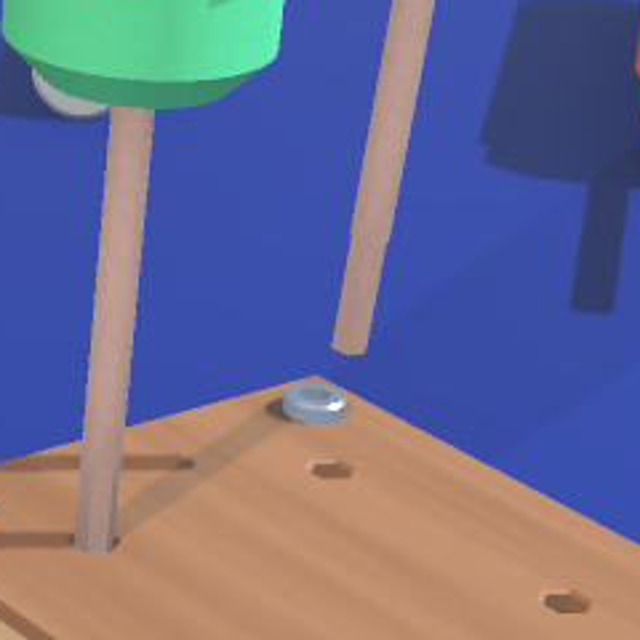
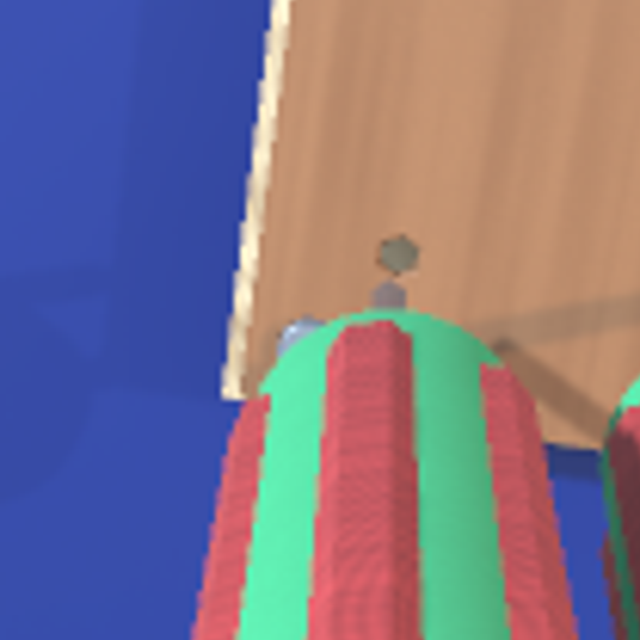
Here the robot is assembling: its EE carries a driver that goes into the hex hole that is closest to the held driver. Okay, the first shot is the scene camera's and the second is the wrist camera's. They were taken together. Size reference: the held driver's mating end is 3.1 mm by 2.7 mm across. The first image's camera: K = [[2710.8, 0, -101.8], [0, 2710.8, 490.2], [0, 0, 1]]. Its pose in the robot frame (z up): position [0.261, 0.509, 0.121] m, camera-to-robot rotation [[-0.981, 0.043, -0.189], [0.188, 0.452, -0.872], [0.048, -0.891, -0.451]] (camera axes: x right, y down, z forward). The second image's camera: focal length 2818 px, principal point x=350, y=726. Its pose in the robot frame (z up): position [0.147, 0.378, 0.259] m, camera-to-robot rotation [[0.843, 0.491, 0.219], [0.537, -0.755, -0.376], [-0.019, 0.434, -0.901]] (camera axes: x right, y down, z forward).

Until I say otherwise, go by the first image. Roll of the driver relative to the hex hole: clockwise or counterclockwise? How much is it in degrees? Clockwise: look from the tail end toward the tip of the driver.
Unclear from this view: somewhere between 8 degrees clockwise and 25 degrees counterclockwise. I'd look again from closer, or from another side.
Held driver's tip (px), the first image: x=348, y=348
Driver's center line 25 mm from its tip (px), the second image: x=389, y=377
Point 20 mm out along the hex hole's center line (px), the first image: x=359, y=243
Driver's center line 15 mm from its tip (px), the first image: x=380, y=178
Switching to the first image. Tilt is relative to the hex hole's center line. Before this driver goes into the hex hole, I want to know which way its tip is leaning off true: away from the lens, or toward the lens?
Away from the lens
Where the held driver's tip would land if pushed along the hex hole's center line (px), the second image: x=390, y=261
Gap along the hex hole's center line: 10.5 mm
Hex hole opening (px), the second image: x=399, y=258
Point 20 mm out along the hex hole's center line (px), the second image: x=398, y=329
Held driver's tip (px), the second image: x=389, y=297
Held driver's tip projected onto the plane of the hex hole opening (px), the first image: x=333, y=464
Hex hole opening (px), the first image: x=329, y=468
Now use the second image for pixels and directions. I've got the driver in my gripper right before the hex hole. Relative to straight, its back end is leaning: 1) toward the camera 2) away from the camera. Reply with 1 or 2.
1
